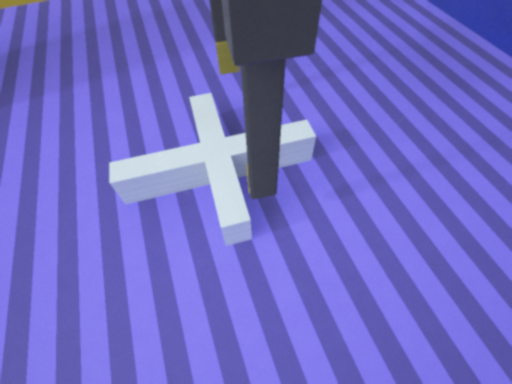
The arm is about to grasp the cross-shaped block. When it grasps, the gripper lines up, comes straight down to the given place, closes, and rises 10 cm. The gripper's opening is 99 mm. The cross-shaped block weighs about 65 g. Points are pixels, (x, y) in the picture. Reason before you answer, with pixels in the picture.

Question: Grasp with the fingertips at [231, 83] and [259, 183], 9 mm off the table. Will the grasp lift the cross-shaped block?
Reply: Way in: clear.
The fingers overlap it by 13 mm from their tips.
Width at the pads: 20 mm
Once gripped, the pads press on it head-on.
Weight: about 65 g
Center of mass: [217, 161], 22 mm horizontally from the middle of where it's gripped
The pads can hold that.
Answer: Yes.
